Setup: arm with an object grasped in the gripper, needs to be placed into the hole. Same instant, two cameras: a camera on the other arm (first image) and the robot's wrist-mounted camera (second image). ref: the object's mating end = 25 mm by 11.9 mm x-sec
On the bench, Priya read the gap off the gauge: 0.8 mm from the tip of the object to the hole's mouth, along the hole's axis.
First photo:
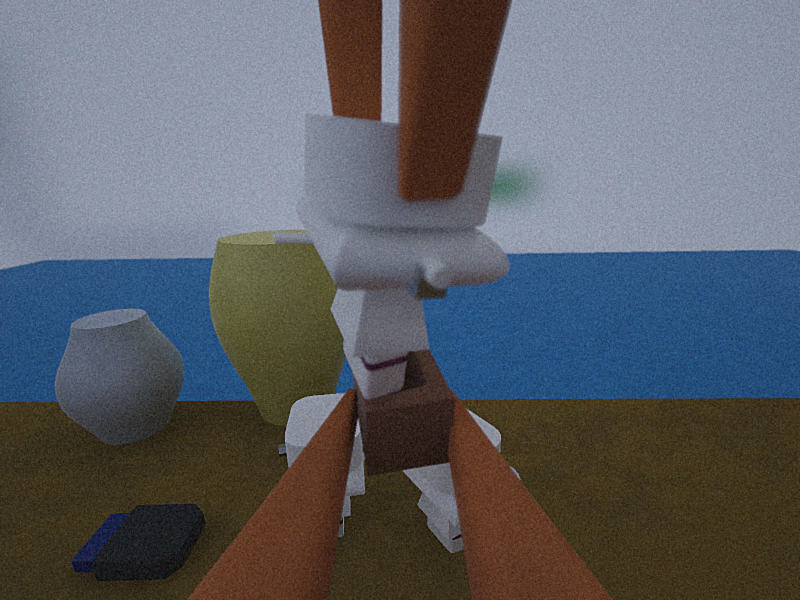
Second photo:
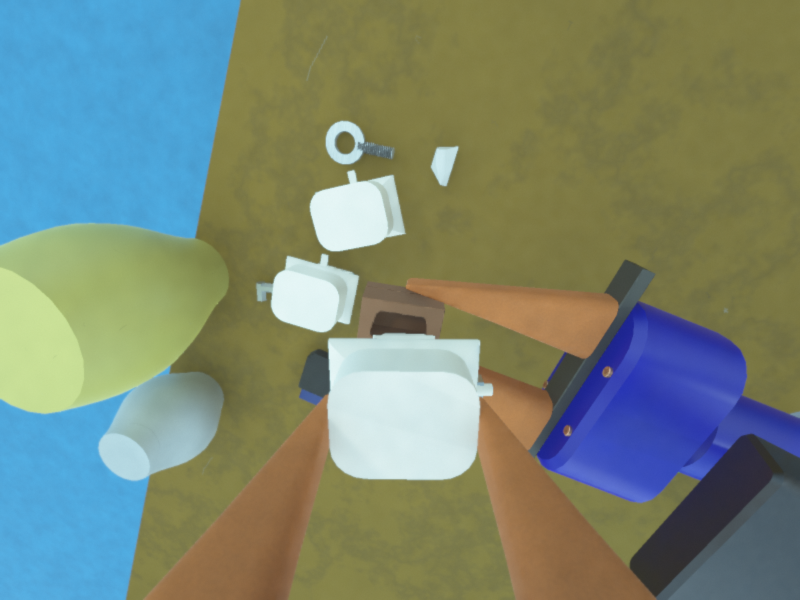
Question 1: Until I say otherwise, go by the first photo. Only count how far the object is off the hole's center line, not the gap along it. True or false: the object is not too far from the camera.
True

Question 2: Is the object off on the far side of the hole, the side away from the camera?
No

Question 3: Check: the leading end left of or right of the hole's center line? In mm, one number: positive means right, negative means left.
-7.2

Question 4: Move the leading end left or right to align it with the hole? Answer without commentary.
Right

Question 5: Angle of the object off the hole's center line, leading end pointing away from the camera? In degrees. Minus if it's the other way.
-1

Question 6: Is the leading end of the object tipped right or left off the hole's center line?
Left

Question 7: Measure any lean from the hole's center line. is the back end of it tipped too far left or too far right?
right

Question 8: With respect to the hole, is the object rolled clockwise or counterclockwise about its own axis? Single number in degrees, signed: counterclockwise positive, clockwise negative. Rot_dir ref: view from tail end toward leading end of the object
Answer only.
+9

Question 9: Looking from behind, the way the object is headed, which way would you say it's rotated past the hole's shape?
Counterclockwise.
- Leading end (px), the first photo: [372, 370]
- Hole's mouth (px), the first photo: [397, 363]
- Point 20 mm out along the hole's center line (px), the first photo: [397, 303]
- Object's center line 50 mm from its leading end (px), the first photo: [389, 192]
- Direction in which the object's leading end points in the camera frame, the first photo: [-0.11, 0.91, 0.41]
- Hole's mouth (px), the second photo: [399, 328]
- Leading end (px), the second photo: [403, 345]
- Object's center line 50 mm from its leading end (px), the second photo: [403, 402]
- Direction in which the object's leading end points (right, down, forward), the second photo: [0.01, -0.26, 0.97]
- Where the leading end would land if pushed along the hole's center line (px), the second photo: [403, 344]
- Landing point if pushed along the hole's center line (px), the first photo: [372, 372]

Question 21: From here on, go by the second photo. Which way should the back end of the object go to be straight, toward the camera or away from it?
Away from the camera, by 6°.
